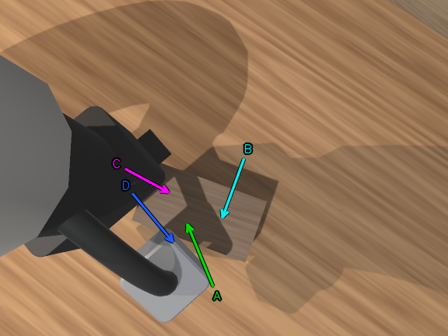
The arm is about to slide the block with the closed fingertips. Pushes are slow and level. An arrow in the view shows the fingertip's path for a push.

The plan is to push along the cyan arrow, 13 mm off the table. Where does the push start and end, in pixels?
From [243, 159] to [222, 216]

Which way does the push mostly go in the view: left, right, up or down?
down

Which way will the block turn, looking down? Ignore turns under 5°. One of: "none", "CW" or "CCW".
CW
